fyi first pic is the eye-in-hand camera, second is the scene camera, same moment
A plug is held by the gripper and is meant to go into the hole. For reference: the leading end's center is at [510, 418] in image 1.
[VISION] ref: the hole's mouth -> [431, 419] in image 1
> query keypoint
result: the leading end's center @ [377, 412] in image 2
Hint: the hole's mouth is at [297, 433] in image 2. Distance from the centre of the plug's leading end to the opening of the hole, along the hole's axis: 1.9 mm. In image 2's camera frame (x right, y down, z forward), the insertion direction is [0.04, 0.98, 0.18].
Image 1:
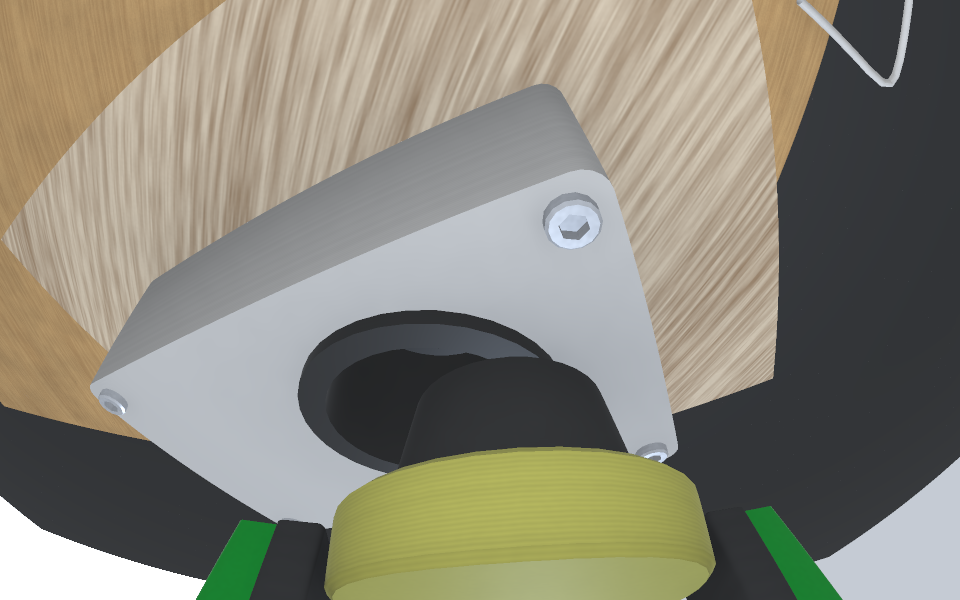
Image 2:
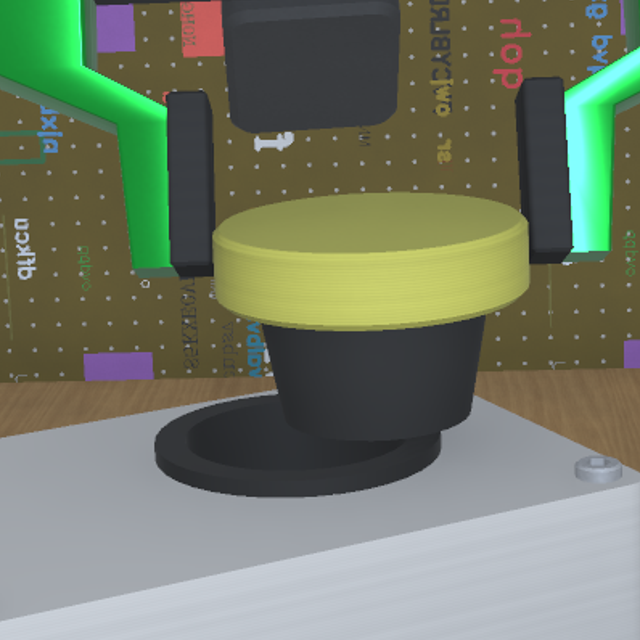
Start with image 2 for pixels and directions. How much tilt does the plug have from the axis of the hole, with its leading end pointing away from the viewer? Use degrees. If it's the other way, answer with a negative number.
0
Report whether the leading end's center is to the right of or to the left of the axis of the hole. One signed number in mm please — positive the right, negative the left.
11.9
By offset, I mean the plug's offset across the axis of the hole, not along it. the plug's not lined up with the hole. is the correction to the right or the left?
to the left
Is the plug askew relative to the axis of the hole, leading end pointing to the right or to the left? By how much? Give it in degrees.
0°
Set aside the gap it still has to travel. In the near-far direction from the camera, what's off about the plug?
It's too far from the camera.
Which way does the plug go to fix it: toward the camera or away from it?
Toward the camera, 3.2 mm.
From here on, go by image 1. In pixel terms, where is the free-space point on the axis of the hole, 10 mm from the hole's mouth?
[428, 476]
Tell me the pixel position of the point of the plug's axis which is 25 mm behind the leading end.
[520, 582]
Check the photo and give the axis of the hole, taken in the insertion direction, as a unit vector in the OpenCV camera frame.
[-0.02, -0.67, 0.74]
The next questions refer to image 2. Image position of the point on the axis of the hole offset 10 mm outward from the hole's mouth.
[294, 367]
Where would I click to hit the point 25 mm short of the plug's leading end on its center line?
[370, 247]
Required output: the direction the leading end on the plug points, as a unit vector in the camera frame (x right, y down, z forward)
[0.05, 0.98, 0.17]
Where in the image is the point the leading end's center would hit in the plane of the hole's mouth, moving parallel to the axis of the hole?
[377, 424]
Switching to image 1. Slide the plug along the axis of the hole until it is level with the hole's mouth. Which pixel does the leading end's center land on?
[509, 407]
